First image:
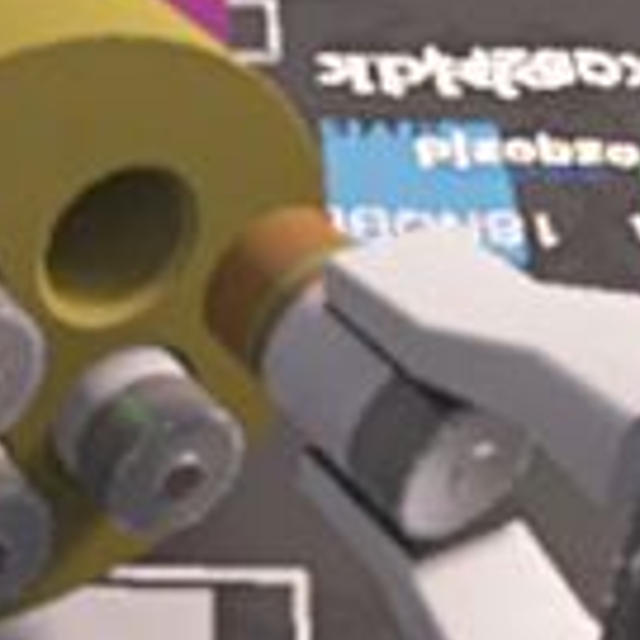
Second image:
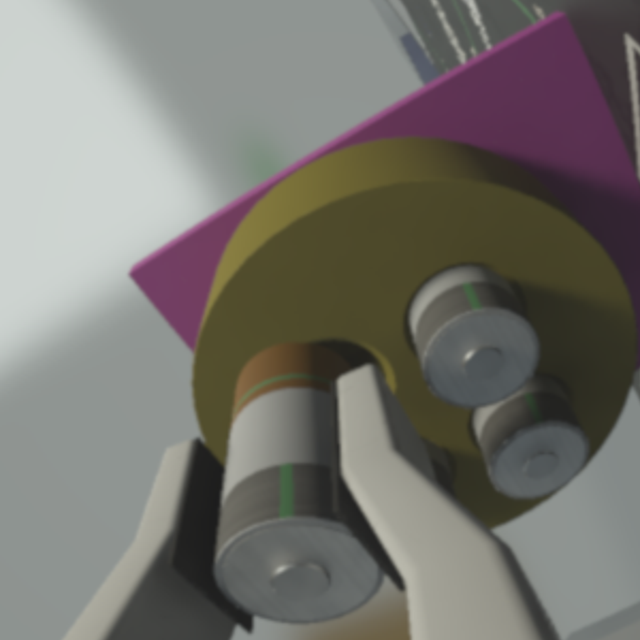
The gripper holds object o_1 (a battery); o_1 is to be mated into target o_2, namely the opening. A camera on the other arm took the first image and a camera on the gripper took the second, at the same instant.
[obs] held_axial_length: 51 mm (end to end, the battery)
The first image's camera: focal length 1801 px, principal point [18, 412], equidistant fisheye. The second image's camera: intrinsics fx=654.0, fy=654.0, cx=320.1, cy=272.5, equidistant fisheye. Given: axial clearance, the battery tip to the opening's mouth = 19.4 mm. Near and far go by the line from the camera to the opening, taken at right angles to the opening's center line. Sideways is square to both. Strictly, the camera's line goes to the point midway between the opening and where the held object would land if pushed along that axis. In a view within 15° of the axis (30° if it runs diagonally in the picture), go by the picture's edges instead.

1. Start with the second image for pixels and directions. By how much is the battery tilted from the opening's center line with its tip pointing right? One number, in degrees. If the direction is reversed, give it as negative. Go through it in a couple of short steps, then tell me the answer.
Tip at [297, 393]
50 mm back along its center line: [300, 577]
If it were straight, that would be at [292, 586]
The difference has a component of 8.6 px right
At about 6.59 px/mm, that's 8.6 / 6.59 = 1.3 mm
Its back end leans asin(1.3 / 50) = 1° that way, so its tip points left
So: -1
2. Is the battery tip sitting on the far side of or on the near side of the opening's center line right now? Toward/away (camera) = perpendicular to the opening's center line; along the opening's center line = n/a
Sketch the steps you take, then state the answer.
The second image: tip at [297, 393], opening at [334, 388]
The first image: tip at [268, 276], opening at [120, 246]
Let g be the gap along the axis, d the offset away from the second image's camera, and s the offset to the right in the second image
s ≈ -8.3 mm
In the second image it looks 0.7 mm out along the axis: 0.6 g + 0.8 d + 0.03 s = 0.7
In the first image it looks 19.9 mm out along the axis: 0.71 g - 0.64 d + 0.28 s = 19.9
Solving: g = 19.3 mm, d = -13.3 mm
So: near side
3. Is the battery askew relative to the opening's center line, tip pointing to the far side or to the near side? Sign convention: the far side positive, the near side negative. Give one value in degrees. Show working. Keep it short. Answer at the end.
If it were straight, the battery would be seen about 37° from end-on
It's seen about 34° from end-on
Its back end leans 37 - 34 = 3° to the near side, so its tip points to the far side
So: 3
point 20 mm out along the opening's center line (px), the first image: [186, 311]
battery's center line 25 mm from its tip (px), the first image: [364, 367]
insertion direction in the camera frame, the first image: [-0.47, -0.56, 0.68]
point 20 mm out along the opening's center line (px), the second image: [336, 441]
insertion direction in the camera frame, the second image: [-0.01, -0.45, 0.90]
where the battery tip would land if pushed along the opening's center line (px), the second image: [299, 344]
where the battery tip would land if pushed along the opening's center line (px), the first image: [202, 216]
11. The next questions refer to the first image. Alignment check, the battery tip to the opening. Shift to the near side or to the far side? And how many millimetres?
9.1 mm to the near side
